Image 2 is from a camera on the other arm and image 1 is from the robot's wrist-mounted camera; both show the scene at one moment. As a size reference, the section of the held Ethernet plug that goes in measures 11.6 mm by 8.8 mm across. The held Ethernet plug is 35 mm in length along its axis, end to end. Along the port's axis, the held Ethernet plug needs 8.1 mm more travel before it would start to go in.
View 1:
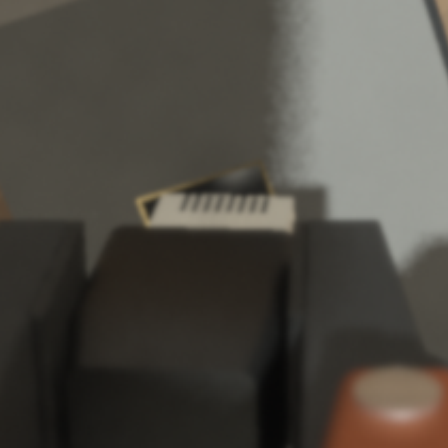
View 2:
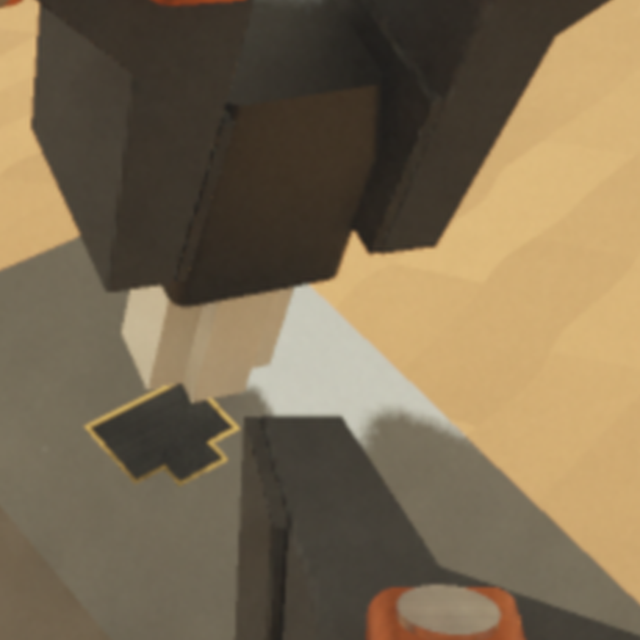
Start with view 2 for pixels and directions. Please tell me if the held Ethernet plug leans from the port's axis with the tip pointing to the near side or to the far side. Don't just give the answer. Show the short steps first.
Tip at (195, 350)
30 mm back along its center line: (261, 97)
If it were straight, that would be at (283, 89)
The difference has a component of 13.6 px to the near side
At about 8.23 px/mm, that's 13.6 / 8.23 = 1.7 mm
Its back end leans asin(1.7 / 30) = 3° that way, so its tip points to the far side
Final answer: Far side

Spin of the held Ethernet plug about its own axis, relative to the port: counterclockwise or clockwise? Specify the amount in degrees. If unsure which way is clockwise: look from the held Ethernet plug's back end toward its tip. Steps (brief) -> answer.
Across its tip, its midline runs from (134, 362) to (255, 338)
Matched to the port, that would run from (144, 378) to (244, 324)
So it's rolled about 19° clockwise
Final answer: 19° clockwise

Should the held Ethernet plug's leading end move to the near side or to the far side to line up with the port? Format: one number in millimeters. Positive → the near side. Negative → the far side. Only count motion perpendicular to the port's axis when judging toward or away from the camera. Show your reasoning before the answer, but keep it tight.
View 2: tip at (195, 350), port at (162, 427)
View 1: tip at (229, 228), port at (212, 214)
Let g be the gap along the axis, d the offset away from view 2's camera, and s the offset to the right in view 2
s ≈ 0.6 mm
In view 2 it looks 7.4 mm out along the axis: 0.65 g + 0.76 d = 7.4
In view 1 it looks 1.0 mm out along the axis: 0.38 g - 0.84 d + 0.39 s = 1.0
Solving: g = 8.1 mm, d = 2.8 mm
Final answer: 2.8
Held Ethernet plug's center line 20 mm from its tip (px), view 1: (197, 335)
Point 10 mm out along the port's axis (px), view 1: (204, 257)
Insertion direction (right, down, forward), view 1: [-0.01, -0.35, 0.94]
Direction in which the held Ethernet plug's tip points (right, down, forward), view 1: [0.06, -0.37, 0.93]
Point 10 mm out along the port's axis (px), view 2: (186, 356)
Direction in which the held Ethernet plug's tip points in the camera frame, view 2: [-0.11, 0.62, 0.77]
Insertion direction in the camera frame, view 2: [-0.16, 0.65, 0.74]
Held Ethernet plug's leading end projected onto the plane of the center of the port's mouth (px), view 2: (175, 408)
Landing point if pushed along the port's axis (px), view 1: (233, 195)

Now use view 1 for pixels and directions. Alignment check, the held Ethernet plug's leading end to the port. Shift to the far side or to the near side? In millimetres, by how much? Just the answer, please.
2.3 mm to the far side

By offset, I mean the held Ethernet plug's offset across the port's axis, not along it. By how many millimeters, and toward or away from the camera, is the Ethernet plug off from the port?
2.3 mm toward the camera.
